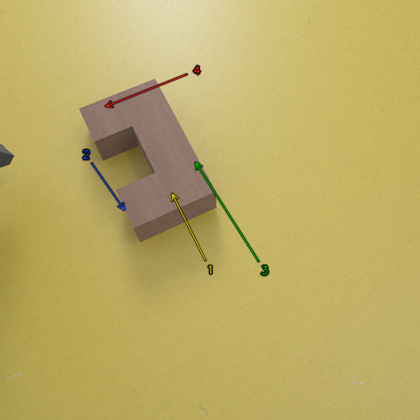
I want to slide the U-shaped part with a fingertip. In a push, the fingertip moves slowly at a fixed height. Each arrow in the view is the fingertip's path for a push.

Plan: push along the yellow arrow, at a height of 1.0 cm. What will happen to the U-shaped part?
It slides along with almost no turn.
